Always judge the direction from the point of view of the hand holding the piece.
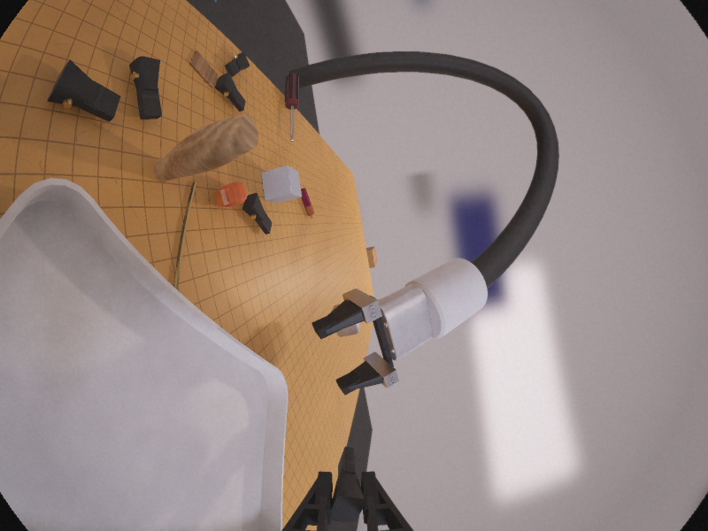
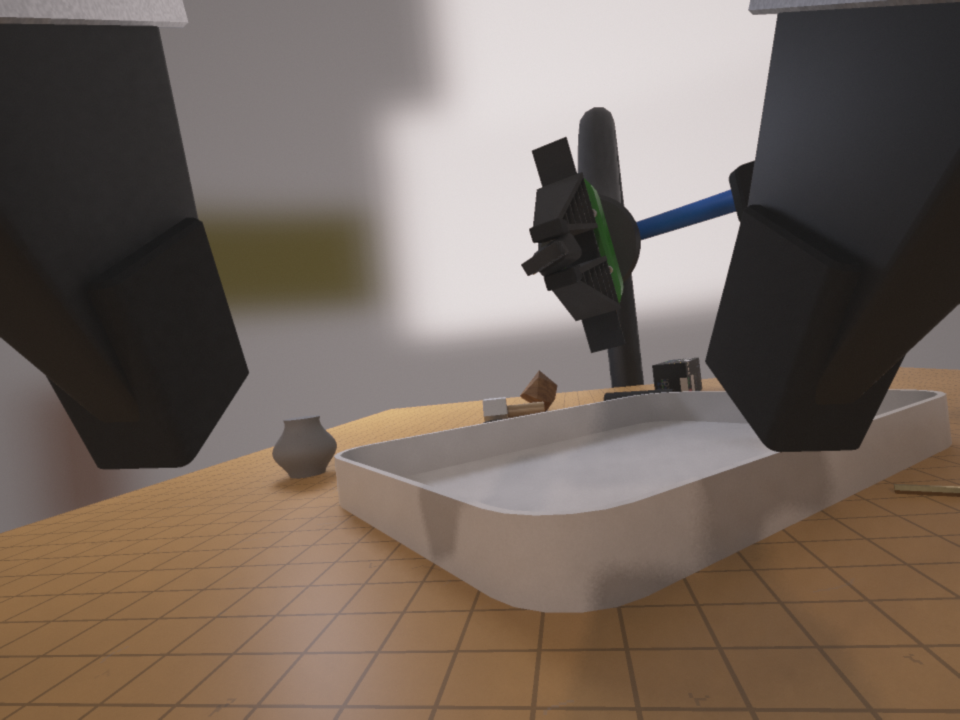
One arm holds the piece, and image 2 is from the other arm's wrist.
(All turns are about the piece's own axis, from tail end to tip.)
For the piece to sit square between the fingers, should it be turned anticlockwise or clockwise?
Anticlockwise
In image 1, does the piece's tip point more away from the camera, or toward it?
Away
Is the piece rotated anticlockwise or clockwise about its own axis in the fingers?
Clockwise
